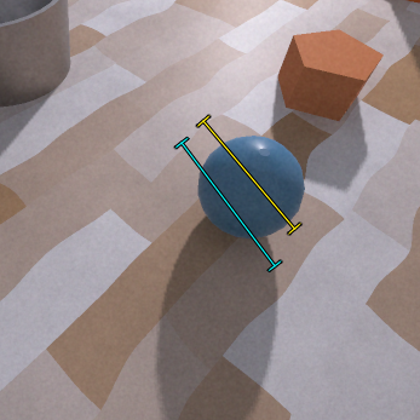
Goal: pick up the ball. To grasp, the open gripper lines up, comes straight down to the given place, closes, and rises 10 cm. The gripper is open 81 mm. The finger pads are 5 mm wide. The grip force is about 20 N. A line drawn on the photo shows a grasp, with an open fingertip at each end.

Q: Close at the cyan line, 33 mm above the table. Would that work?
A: No.
